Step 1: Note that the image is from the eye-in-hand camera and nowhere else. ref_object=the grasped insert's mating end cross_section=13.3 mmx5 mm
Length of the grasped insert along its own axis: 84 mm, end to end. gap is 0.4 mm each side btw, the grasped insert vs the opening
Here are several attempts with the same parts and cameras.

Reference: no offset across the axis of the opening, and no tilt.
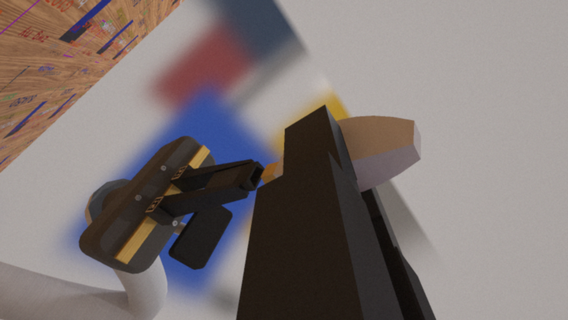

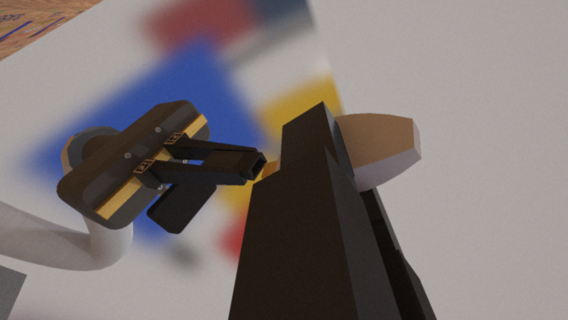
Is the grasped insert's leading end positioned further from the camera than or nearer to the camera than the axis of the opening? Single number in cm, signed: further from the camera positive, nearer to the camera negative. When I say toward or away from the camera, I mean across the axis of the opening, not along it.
-0.26
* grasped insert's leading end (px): (265,172)
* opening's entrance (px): (258,166)
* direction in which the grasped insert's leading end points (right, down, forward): [-0.75, 0.19, 0.64]

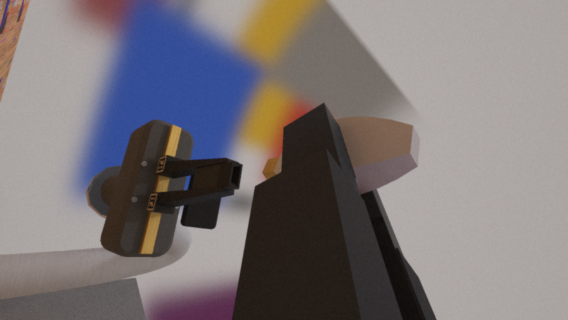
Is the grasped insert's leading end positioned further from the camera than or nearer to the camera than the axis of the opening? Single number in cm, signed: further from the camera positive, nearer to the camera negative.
+0.42
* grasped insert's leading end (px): (267,168)
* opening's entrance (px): (235,175)
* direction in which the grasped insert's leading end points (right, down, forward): [-0.72, 0.12, 0.69]

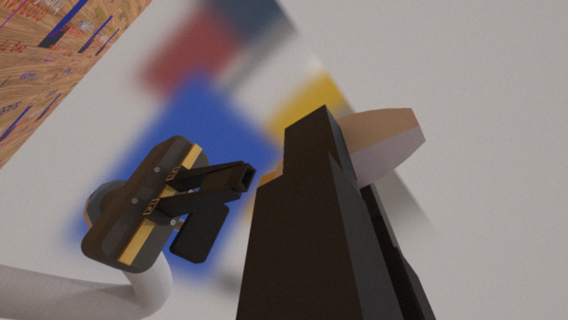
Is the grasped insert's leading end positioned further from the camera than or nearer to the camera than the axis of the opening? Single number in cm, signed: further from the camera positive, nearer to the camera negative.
-0.80
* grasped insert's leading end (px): (261,185)
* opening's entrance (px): (247,177)
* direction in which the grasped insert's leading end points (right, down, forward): [-0.81, 0.35, 0.46]

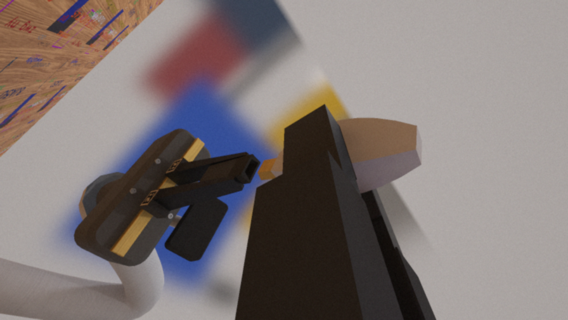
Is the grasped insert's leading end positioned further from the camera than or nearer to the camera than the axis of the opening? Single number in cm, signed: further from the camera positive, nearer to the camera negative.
-0.16
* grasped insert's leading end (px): (262,169)
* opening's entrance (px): (251,168)
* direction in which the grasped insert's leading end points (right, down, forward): [-0.78, 0.14, 0.61]

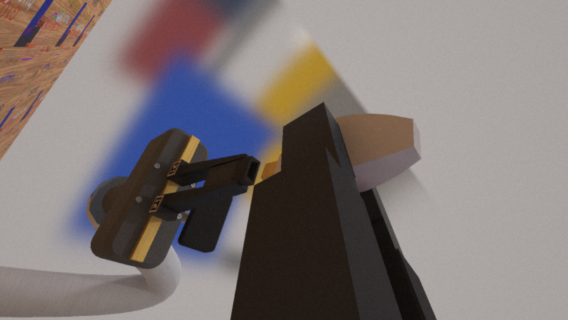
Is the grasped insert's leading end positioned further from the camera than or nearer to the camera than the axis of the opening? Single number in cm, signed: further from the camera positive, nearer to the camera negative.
-0.24
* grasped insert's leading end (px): (265,172)
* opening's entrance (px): (252,170)
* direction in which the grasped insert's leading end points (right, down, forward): [-0.75, 0.19, 0.64]

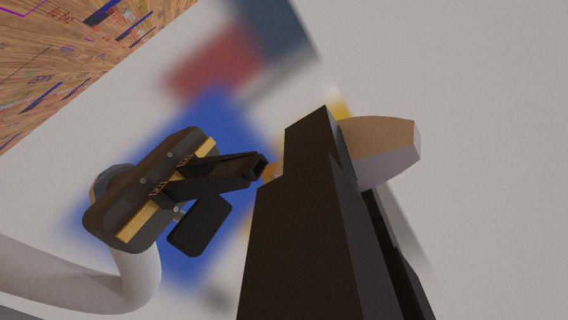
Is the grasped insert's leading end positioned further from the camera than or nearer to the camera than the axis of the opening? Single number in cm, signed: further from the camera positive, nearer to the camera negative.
-0.54
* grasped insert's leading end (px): (266,173)
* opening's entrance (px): (259,167)
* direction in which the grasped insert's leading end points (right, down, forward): [-0.75, 0.19, 0.64]

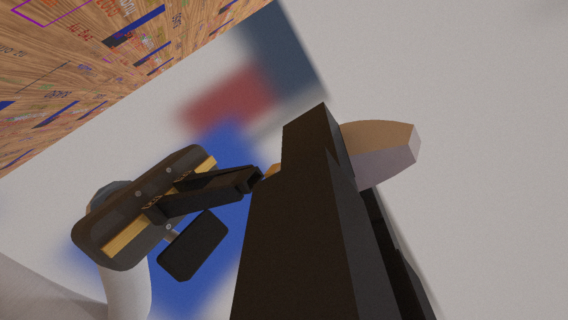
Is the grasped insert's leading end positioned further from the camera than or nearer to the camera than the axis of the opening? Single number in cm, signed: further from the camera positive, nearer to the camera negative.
+0.52
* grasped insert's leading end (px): (270,172)
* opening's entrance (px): (253,179)
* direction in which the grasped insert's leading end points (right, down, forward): [-0.70, 0.17, 0.70]
